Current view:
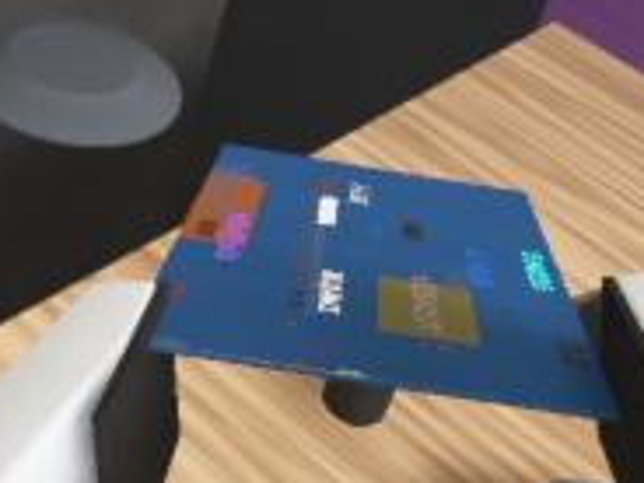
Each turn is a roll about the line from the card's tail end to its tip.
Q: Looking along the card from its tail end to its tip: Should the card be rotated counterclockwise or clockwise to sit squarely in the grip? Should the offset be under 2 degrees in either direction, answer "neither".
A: counterclockwise
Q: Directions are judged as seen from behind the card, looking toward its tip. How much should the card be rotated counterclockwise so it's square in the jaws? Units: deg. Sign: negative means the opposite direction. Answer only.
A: 10
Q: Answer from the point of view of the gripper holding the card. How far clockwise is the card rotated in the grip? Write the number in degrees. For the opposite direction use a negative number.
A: 10
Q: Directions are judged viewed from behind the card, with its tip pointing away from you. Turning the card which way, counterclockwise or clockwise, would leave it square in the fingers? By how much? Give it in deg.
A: counterclockwise, 10 degrees
